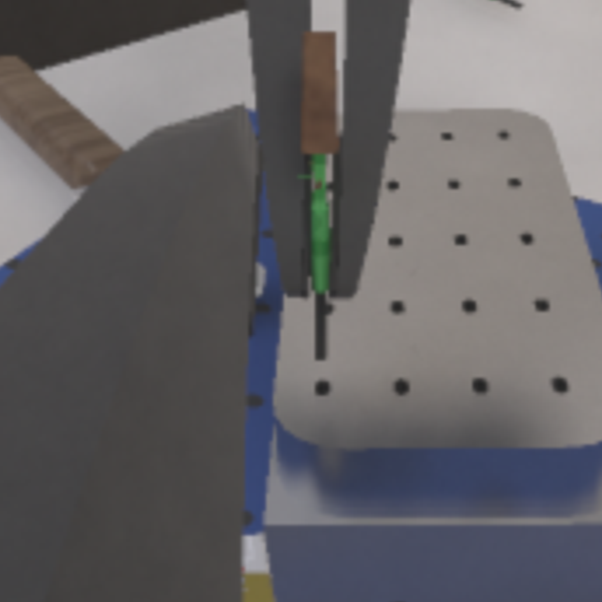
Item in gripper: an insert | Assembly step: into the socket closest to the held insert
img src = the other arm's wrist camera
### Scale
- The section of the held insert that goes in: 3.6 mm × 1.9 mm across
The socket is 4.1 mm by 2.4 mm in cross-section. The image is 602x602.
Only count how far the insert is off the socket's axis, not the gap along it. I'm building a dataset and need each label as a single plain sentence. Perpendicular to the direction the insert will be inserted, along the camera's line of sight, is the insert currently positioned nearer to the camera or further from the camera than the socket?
It is positioned nearer to the camera.

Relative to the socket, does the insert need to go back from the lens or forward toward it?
Back from the lens, 2.2 mm.

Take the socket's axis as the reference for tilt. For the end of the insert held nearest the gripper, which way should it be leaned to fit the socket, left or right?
left

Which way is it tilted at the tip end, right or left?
left

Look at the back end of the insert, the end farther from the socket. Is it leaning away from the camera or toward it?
Away

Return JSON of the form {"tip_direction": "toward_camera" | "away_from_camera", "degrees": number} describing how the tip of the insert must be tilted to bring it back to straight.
{"tip_direction": "away_from_camera", "degrees": 17}
